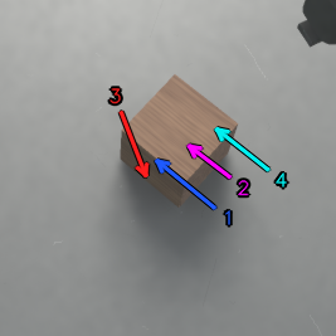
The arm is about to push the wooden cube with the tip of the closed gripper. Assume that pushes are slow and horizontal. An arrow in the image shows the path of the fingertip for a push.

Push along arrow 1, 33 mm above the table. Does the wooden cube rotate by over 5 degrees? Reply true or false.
true
